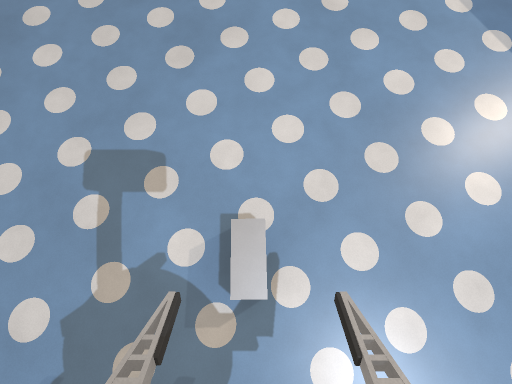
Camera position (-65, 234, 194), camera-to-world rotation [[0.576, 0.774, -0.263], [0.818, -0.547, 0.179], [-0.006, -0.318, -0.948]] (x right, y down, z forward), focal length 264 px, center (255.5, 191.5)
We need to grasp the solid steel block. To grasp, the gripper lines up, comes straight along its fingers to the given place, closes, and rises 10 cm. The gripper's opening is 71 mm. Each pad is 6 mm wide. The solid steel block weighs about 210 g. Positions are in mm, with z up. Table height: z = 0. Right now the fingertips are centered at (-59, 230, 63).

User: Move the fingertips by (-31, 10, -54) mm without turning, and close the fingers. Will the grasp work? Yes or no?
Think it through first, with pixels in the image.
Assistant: Open fingertips: (192, 244) and (294, 244)
Their height above the table: 9 mm
Way in: clear.
The fingers overlap it by 25 mm from their tips.
Width at the pads: 21 mm
Once gripped, the pads press on it head-on.
Weight: about 210 g
Center of mass: (249, 258)
The pads can hold that.
Answer: Yes
